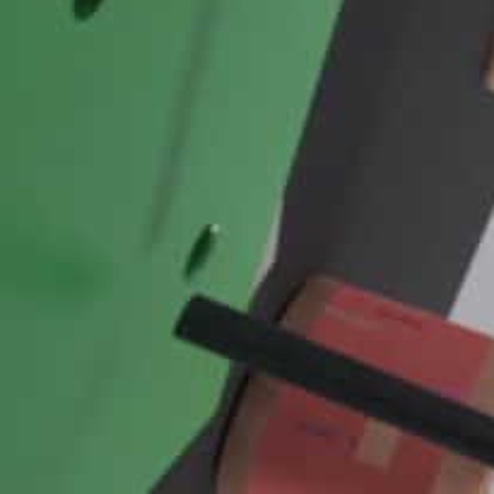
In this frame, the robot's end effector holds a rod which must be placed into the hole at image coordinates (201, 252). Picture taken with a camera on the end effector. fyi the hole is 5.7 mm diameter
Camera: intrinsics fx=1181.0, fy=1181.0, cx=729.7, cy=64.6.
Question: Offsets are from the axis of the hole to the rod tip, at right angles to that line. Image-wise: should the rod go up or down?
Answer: Up
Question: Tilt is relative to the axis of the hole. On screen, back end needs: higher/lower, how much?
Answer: Higher, 3°
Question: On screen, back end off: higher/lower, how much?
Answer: Lower, 3°
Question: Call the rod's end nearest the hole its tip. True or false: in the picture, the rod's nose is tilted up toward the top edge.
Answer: True
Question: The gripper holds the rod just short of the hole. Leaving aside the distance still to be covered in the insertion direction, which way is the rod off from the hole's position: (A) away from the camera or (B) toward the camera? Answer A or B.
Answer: B
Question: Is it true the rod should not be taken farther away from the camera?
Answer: No
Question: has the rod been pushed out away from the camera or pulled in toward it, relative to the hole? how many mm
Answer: pulled in toward the camera, 10.9 mm
